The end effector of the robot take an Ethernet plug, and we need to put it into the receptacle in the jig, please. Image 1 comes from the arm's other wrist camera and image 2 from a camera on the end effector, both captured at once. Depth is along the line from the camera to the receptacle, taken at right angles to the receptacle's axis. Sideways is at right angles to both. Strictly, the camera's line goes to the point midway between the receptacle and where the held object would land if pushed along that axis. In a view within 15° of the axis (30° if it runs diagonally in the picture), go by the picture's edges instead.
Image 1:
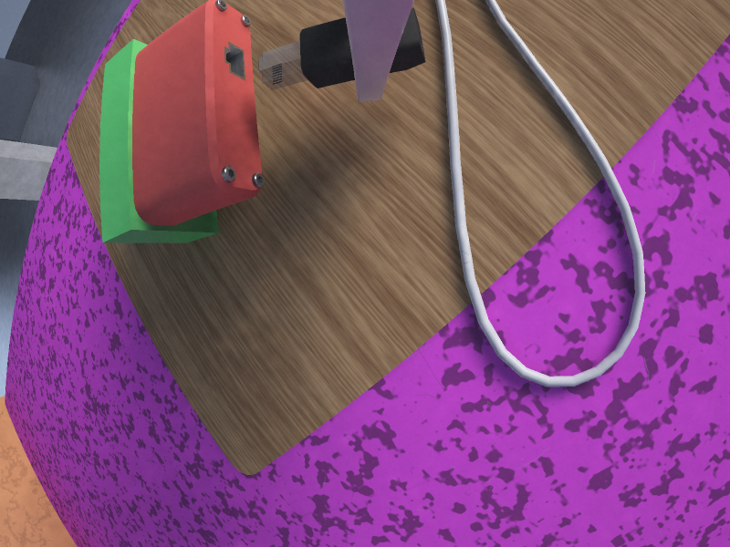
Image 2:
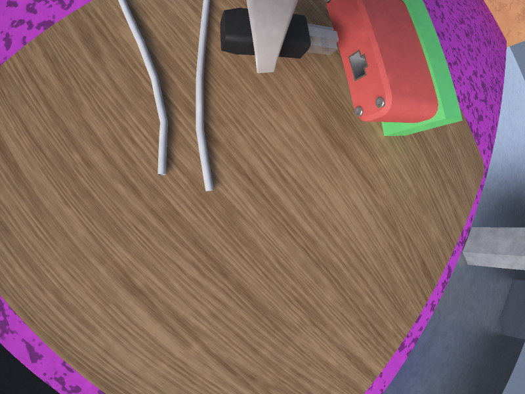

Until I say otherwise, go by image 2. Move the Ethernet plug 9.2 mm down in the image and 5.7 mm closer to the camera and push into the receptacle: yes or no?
No. Swing the Ethernet plug's back end 9° closer to the camera, pivoting on its tip. Then make that move, and slide it straight in.
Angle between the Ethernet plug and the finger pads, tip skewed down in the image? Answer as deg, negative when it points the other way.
0
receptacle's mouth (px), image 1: (236, 60)
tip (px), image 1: (266, 71)
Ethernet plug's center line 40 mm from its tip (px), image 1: (386, 40)
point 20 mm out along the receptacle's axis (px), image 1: (283, 36)
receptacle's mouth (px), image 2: (357, 65)
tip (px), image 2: (332, 41)
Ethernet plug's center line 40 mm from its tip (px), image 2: (246, 31)
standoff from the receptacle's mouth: 12.4 mm
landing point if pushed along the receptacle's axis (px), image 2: (352, 45)
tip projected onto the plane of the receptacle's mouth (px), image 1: (237, 86)
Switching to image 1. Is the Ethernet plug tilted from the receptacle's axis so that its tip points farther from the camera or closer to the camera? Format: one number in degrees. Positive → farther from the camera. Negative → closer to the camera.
-3
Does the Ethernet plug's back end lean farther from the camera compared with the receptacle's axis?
yes
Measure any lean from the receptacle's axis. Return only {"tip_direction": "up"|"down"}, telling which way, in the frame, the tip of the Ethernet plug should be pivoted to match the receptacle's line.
{"tip_direction": "down"}
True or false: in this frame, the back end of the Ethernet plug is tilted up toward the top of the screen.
False
